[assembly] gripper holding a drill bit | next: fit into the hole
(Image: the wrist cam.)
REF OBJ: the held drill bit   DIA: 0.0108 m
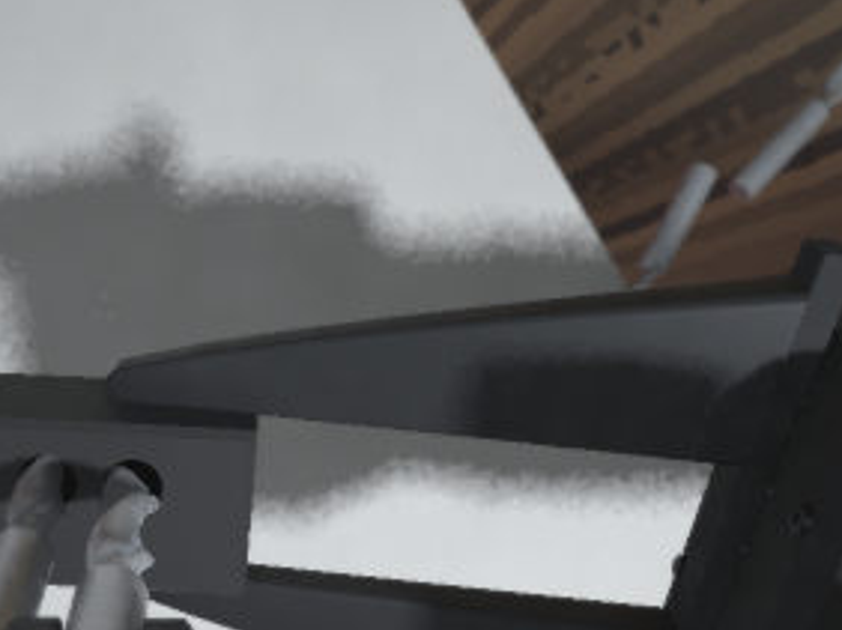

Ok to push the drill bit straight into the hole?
No. Tilt the drill bit's tail end 8 degrees to the far side, pivoting on its leading end. Then guide it straight in.

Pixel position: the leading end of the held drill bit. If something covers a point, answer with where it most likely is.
(132, 490)

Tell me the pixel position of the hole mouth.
(133, 486)

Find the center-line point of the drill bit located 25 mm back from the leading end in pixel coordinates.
(123, 537)

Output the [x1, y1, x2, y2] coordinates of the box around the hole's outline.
[104, 459, 162, 513]

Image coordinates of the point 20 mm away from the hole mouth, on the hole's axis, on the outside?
(123, 538)

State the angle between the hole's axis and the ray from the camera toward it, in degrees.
27 degrees

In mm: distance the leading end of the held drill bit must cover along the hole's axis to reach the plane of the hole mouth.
1.2 mm

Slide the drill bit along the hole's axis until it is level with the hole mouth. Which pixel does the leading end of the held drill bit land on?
(133, 487)

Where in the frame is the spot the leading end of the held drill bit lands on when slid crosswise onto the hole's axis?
(132, 489)
